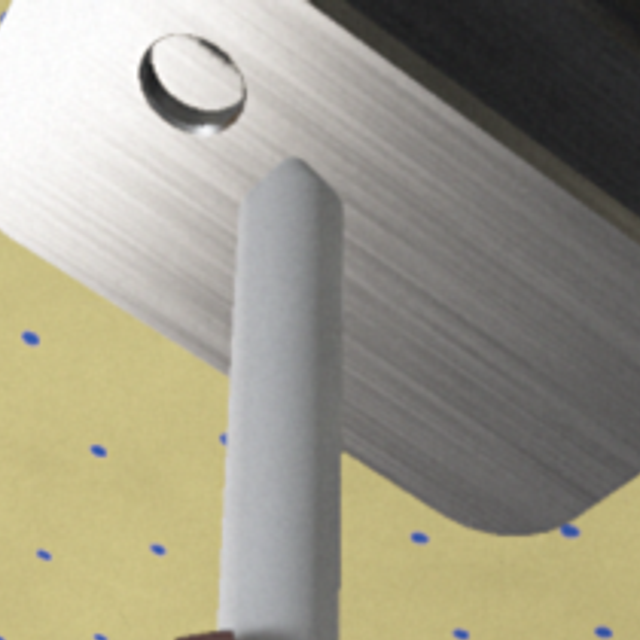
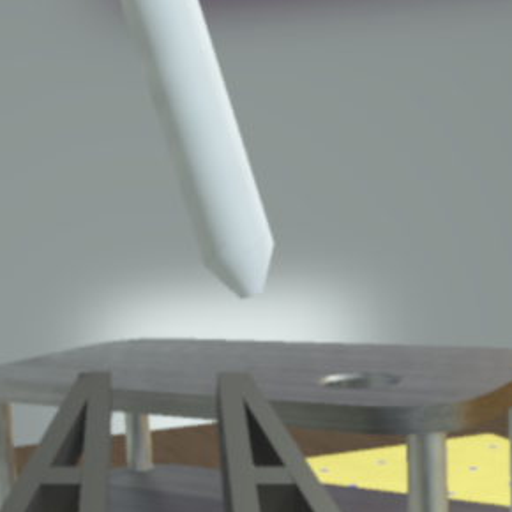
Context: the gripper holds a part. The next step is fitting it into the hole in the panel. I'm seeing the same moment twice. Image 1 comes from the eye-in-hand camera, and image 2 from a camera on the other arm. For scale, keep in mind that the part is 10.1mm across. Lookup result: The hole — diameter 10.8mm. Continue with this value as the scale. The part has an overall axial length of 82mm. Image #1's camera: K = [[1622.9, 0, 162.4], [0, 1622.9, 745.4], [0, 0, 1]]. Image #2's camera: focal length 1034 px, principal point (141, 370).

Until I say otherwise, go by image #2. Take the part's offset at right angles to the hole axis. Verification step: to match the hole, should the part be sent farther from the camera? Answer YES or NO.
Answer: YES
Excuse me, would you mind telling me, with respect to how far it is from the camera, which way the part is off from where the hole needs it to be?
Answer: Too near the camera
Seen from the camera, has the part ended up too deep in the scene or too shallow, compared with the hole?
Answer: Too shallow
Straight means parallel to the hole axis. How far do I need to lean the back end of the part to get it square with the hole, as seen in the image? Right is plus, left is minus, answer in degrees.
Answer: 15°
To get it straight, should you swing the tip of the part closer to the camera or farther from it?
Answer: farther
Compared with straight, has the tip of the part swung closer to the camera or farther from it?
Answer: closer
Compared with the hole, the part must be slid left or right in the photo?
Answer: Right
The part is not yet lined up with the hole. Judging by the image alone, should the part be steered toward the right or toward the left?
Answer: Toward the right
